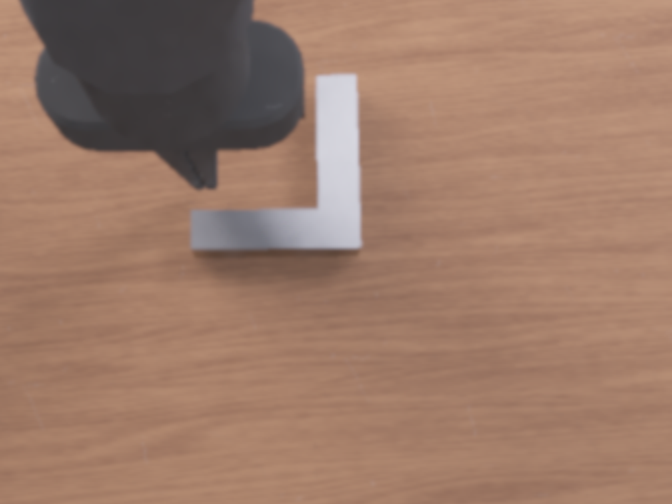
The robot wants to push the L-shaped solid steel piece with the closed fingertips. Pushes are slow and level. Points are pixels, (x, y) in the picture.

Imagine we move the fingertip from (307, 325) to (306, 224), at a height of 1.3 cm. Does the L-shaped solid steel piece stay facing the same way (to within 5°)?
Yes.

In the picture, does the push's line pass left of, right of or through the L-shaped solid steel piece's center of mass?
Through it

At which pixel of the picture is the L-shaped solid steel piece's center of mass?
(304, 193)

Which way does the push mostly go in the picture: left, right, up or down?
up
